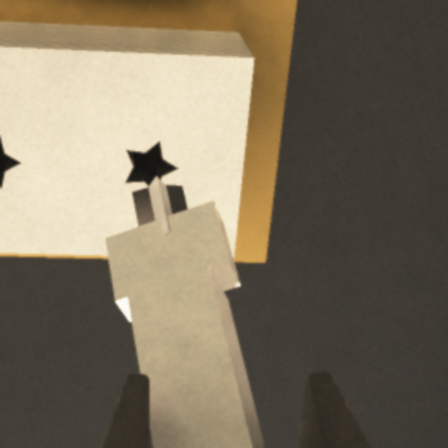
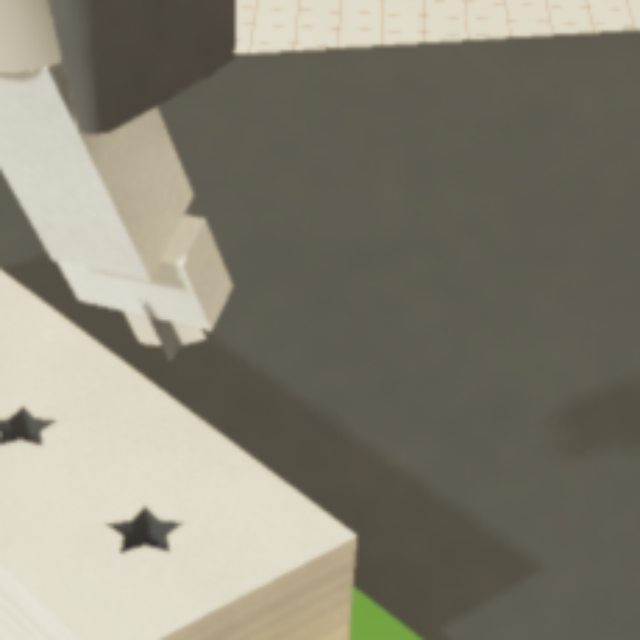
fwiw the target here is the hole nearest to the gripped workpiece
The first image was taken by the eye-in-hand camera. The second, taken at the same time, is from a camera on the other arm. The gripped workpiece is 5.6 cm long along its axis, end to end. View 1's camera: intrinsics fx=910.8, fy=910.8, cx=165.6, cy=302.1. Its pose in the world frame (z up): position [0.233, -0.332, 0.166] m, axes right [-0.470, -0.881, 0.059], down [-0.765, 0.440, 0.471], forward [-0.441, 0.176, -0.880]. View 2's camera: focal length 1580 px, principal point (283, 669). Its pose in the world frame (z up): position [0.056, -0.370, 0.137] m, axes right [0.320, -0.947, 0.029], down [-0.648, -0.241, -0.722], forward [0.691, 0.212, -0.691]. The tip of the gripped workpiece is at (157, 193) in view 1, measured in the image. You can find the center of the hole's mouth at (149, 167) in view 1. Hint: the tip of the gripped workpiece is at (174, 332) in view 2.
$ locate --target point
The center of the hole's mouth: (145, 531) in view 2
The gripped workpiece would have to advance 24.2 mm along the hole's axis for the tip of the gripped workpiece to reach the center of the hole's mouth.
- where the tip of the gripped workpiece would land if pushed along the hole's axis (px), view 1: (149, 138)

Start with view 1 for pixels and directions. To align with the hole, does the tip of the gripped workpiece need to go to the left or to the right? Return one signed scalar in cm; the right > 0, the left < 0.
-0.07

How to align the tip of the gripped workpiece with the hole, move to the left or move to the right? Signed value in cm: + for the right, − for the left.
-0.07
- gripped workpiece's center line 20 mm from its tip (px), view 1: (182, 310)

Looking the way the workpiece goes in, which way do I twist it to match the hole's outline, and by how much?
Clockwise, 25°

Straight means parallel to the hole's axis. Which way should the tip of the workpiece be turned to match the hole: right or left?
Right

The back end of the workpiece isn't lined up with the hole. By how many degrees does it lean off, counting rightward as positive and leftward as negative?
+3°

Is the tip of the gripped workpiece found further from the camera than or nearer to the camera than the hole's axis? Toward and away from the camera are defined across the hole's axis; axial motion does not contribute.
nearer

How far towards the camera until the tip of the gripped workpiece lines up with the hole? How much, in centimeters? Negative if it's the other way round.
-0.48
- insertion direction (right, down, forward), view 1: [-0.06, -0.47, 0.88]

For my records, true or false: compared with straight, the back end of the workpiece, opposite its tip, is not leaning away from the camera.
False

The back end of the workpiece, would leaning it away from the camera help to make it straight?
No
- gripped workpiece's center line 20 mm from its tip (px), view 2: (113, 208)
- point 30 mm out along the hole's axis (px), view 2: (135, 298)
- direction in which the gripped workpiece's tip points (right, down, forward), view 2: [0.22, 0.38, 0.90]
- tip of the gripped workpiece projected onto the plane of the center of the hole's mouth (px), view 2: (178, 514)
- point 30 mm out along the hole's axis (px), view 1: (158, 243)

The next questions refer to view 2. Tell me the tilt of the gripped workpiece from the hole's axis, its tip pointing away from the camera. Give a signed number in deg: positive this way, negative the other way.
22

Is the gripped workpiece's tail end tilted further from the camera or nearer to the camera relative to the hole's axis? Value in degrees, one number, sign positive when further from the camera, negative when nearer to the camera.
-22

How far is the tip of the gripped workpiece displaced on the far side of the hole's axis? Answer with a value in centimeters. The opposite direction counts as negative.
0.30

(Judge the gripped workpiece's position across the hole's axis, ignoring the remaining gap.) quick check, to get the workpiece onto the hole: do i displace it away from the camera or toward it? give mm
toward the camera, 3.0 mm
